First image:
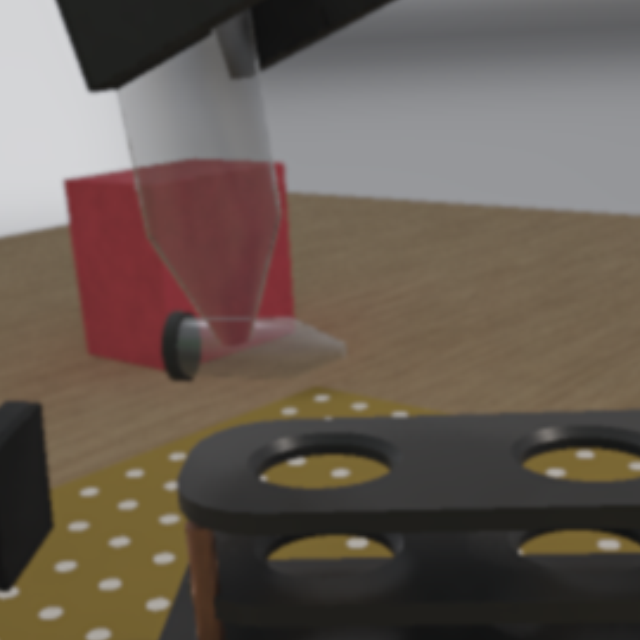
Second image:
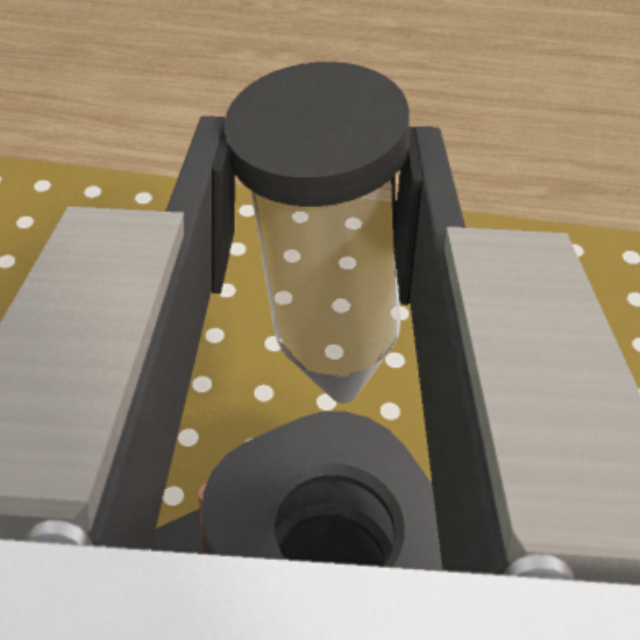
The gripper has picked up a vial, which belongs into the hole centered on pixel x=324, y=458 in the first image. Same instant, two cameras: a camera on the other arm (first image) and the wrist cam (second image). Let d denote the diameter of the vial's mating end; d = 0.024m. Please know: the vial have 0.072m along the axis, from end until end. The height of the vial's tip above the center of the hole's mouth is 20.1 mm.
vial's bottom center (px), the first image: (235, 340)
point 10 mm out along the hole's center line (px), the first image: (321, 406)
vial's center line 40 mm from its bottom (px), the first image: (194, 114)
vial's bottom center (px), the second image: (343, 391)
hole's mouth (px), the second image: (335, 524)
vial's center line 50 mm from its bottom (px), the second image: (325, 217)
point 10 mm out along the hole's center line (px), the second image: (338, 500)
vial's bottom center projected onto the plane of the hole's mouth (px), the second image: (338, 444)
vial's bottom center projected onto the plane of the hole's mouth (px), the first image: (244, 441)
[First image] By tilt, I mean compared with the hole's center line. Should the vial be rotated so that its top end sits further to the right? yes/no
yes
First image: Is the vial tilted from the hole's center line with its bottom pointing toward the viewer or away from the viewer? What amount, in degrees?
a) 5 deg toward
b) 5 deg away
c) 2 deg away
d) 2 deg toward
b
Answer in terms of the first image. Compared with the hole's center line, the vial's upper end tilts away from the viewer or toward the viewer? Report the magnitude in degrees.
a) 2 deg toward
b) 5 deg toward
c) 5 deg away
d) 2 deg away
b
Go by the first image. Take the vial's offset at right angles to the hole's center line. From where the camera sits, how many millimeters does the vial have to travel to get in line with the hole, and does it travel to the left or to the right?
14.9 mm, to the right
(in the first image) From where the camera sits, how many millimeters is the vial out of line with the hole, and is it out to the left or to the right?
14.9 mm, to the left
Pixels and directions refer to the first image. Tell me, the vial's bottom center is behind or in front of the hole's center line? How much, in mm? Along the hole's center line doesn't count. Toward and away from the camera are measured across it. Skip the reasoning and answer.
behind, 12.1 mm
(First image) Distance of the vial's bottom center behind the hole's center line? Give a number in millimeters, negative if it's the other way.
12.1
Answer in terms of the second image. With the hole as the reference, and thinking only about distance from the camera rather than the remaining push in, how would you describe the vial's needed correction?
Closer to the camera
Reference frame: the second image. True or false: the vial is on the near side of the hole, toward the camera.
False
